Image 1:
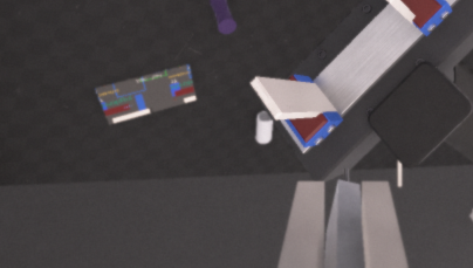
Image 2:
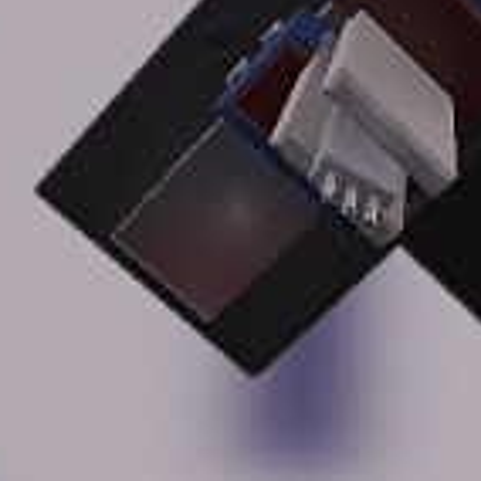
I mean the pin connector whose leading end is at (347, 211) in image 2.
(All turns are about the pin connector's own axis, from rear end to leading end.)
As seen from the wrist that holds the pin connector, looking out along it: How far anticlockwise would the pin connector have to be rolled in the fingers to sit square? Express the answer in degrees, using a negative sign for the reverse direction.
+12.9
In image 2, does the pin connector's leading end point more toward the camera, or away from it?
Toward
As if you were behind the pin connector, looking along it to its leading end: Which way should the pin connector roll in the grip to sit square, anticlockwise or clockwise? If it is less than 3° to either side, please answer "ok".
Anticlockwise
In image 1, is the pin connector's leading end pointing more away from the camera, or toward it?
Away
